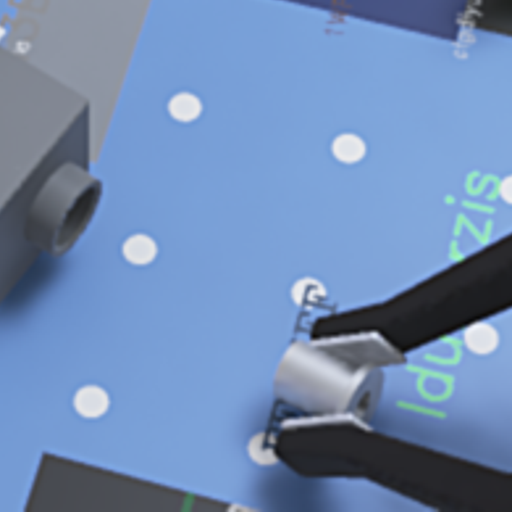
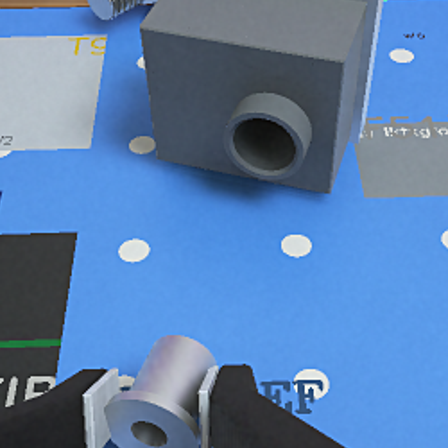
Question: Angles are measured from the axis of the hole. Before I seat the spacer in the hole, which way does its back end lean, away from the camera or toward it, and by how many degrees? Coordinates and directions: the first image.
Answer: Toward the camera, by 8 degrees.
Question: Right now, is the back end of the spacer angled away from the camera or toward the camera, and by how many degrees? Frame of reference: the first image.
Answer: Toward the camera, 8 degrees
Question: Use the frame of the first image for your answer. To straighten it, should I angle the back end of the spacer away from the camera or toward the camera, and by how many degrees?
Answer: Away from the camera, 8 degrees
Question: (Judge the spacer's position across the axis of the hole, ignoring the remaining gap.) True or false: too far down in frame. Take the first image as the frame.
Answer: True
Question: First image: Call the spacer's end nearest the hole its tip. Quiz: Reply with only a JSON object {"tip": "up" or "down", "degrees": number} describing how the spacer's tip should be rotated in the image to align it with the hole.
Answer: {"tip": "up", "degrees": 5}
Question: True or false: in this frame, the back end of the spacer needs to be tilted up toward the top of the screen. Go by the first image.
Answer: False
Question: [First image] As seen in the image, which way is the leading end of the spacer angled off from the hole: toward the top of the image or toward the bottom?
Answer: bottom
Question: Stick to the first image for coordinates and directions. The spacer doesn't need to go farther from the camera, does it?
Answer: No, it doesn't.
